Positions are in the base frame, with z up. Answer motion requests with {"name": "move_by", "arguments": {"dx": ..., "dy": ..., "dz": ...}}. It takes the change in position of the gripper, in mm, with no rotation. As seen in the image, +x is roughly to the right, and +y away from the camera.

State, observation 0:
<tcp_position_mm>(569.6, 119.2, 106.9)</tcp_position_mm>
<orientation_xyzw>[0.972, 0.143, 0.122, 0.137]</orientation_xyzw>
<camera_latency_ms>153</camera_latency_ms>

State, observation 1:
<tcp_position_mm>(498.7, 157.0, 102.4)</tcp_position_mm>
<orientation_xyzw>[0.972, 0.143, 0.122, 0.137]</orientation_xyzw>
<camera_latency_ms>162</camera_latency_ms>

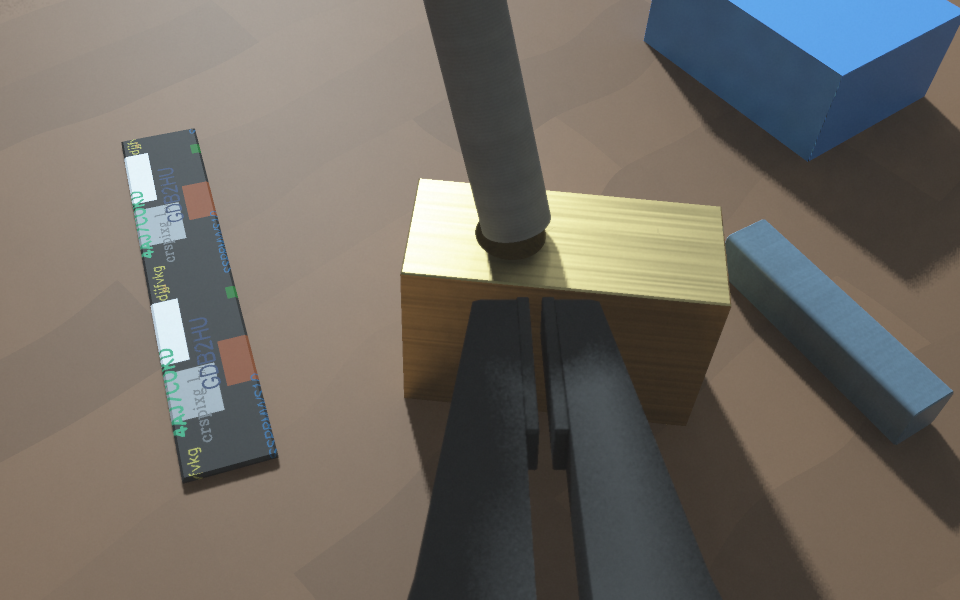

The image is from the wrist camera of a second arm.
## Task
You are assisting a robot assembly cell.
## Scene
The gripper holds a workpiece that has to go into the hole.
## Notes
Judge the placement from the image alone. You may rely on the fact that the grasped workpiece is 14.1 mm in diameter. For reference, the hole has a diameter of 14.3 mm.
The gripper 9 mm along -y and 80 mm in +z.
{"name": "move_by", "arguments": {"dx": 0.0, "dy": -9.0, "dz": 80.0}}
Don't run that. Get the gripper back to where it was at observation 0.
{"name": "move_by", "arguments": {"dx": 70.9, "dy": -37.8, "dz": 4.5}}
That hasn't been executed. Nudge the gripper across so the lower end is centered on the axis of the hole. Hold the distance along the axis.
{"name": "move_by", "arguments": {"dx": -0.9, "dy": -0.4, "dz": 0.0}}
